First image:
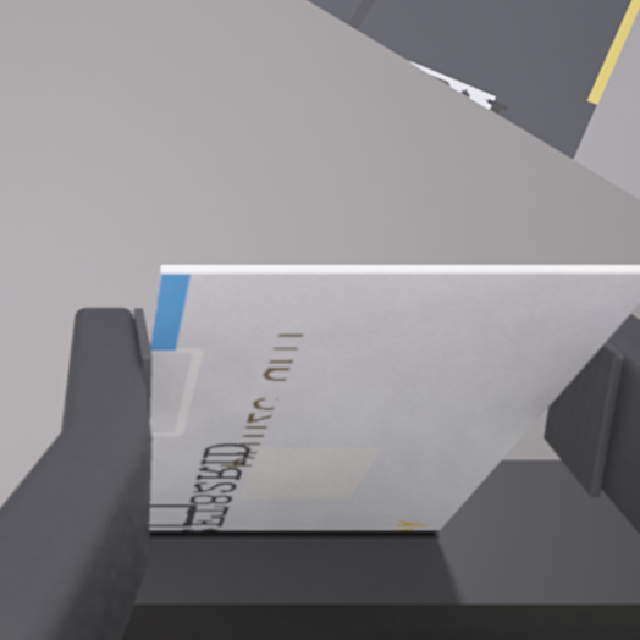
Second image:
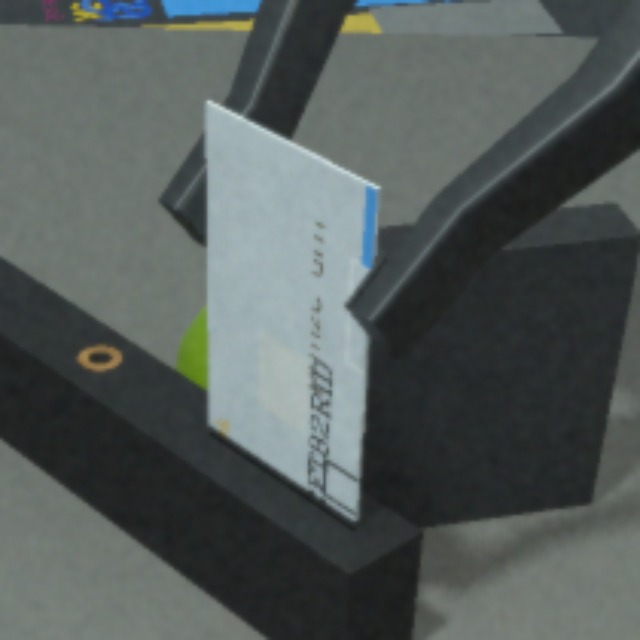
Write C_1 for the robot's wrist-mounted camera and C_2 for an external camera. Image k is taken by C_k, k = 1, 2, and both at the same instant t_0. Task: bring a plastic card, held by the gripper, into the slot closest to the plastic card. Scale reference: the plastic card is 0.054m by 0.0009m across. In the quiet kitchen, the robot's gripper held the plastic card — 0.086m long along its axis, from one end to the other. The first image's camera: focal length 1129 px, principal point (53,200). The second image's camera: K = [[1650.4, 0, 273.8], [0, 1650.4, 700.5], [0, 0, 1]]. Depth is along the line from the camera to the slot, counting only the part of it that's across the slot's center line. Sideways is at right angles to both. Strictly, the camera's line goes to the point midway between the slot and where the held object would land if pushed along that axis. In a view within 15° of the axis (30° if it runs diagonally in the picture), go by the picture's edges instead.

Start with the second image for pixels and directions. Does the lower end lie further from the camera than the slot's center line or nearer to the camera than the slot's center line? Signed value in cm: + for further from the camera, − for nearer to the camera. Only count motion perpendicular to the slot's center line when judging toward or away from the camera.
-0.01
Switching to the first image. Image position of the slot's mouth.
(278,532)
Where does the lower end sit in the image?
(280,527)
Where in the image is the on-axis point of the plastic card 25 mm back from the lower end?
(307,474)
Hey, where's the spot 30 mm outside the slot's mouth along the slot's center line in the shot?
(311,468)
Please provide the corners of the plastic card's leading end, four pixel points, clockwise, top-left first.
(129,525), (430,525), (431,530), (129,530)
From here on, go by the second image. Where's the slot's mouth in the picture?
(280,478)
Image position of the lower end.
(280,471)
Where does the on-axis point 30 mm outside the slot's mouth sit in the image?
(283,376)
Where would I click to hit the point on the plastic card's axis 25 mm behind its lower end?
(282,385)
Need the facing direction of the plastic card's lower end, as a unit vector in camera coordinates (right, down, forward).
[-0.02, 0.72, 0.69]
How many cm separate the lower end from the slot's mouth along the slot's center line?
0.25 cm
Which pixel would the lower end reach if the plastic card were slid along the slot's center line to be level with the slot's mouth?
(280,479)
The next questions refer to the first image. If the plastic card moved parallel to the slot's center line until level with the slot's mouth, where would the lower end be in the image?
(277,532)
